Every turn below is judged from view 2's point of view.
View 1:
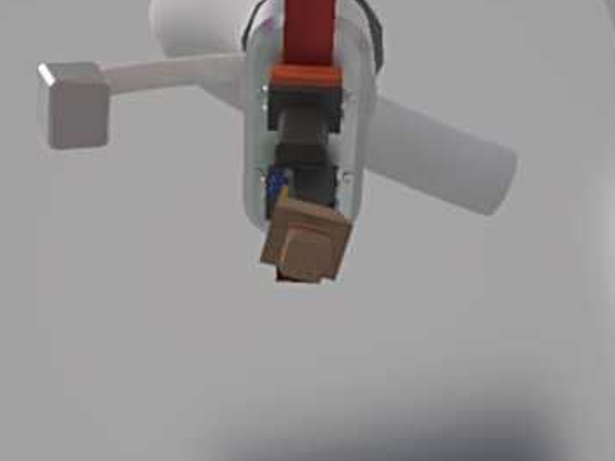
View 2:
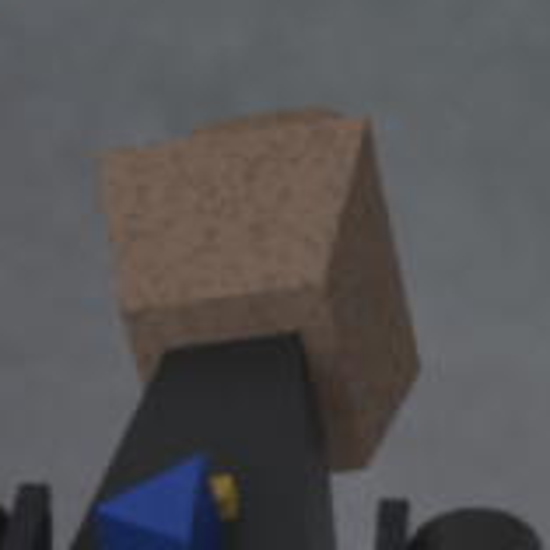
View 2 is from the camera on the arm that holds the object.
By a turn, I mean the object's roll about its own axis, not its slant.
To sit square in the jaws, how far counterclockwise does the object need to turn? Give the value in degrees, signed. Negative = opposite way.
-13
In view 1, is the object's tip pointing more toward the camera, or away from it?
Toward
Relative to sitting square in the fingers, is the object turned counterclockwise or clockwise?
Counterclockwise
